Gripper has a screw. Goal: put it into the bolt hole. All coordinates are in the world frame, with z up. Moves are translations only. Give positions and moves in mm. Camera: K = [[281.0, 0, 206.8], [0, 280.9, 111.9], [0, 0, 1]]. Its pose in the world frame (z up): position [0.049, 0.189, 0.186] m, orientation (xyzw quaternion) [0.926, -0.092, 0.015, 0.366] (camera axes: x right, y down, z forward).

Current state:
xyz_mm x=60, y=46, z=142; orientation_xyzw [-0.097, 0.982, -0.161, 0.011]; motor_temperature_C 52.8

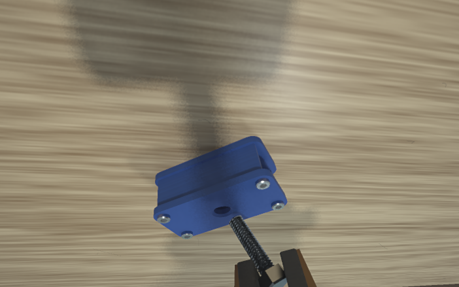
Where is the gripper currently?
x=60, y=46, z=142
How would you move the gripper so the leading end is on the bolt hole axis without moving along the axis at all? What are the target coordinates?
x=54, y=49, z=142
